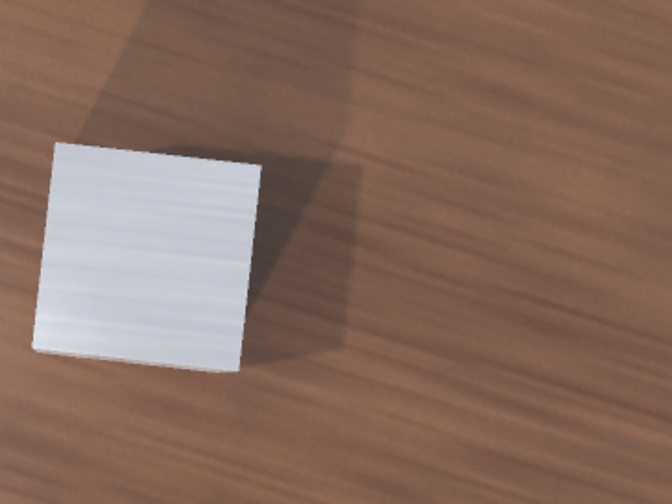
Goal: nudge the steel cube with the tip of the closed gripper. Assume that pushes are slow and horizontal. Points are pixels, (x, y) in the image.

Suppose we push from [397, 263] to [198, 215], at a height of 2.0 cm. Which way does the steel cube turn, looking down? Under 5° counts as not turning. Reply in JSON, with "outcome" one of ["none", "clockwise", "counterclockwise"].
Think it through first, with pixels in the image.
In the image, it goes mostly left.
The center of mass is at [141, 265].
The push's line passes above the center of mass.
Pushing left, above the center of mass, turns it counterclockwise.
Answer: {"outcome": "counterclockwise"}
